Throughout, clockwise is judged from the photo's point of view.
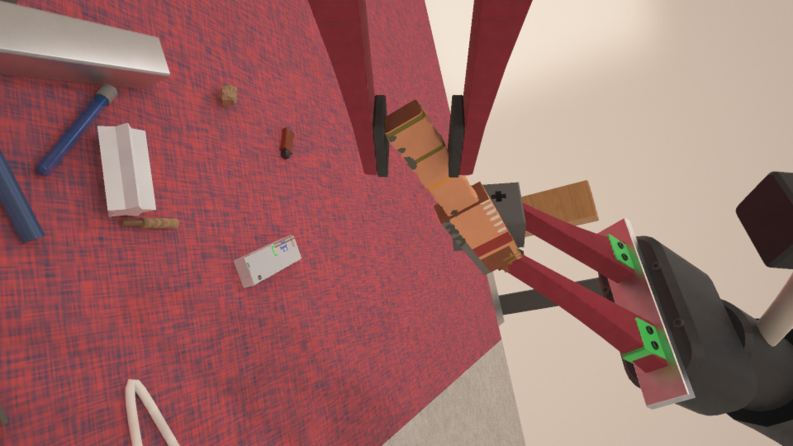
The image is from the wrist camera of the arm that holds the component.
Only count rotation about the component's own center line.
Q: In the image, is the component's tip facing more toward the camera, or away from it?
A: away
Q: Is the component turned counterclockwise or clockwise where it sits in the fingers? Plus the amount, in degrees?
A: counterclockwise, 20°
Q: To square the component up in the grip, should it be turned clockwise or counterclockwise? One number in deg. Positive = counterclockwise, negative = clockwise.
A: -20
